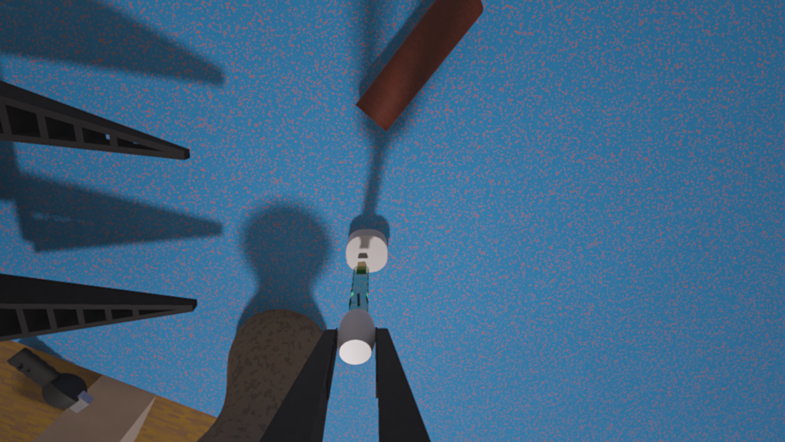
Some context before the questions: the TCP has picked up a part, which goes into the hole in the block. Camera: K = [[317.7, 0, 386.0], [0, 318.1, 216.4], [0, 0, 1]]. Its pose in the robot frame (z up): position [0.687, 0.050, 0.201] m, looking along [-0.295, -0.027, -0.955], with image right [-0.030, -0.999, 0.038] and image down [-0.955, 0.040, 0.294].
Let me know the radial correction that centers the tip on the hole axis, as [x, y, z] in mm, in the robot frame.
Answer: [1.3, -0.4, 0.0]

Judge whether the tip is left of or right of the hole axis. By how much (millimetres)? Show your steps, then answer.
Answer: Tip at (361, 263), hole at (362, 255)
Gap along the axis ≈ 8.9 mm
Pushed straight in, it lands at (362, 257)
Its miss has a component of 0.4 px left
Scale that way ≈ 1.56 px/mm
Offset = 0.4 / 1.56 = 0.3 mm
So: 0.3 mm left

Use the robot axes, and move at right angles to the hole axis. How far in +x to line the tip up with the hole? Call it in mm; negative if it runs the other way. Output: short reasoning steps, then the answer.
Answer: Move right ≈ 0.3 mm, along [-0.13, -0.99, 0.00]
Move away from the camera ≈ -1.3 mm, along [-0.99, 0.13, 0.00]
x: 0.3 × -0.13 + -1.3 × -0.99 = 1.2 mm
So: 1.2

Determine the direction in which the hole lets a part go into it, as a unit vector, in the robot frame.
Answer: [0.00, 0.00, -1.00]

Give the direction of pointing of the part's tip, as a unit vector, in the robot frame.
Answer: [0.00, 0.00, -1.00]

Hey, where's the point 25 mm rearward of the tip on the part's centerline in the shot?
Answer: (360, 283)

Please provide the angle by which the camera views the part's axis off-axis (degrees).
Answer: 25

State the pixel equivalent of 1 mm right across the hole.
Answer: 1.6

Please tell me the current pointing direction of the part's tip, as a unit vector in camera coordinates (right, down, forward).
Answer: [-0.04, -0.29, 0.95]

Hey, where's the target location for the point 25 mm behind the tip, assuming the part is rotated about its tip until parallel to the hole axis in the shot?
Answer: (360, 283)
